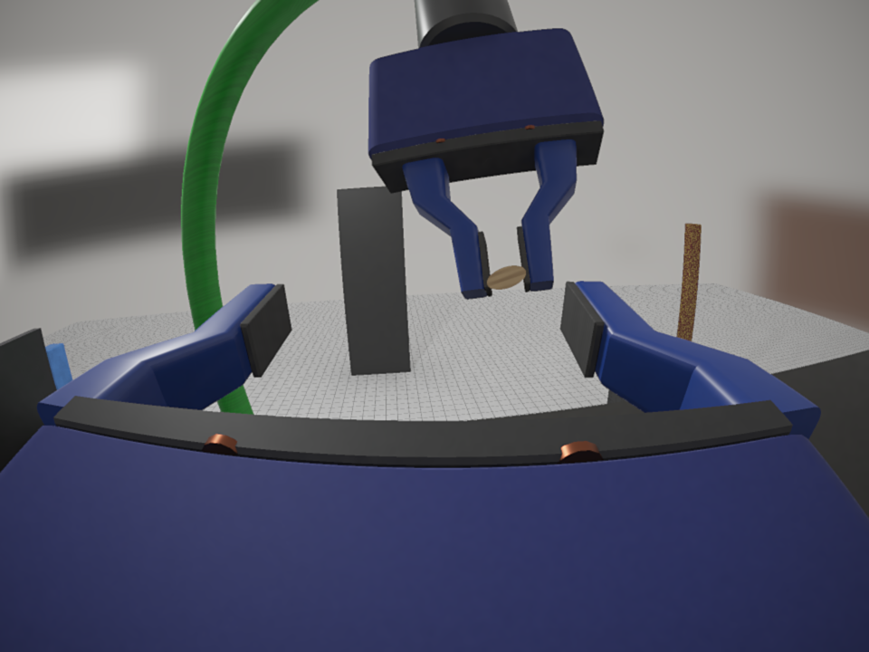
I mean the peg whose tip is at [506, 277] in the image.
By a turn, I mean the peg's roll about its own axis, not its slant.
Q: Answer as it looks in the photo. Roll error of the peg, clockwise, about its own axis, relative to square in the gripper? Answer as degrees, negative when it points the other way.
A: -12.7
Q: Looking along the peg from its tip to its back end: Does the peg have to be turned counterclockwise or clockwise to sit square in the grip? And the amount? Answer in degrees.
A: 12.7 degrees clockwise
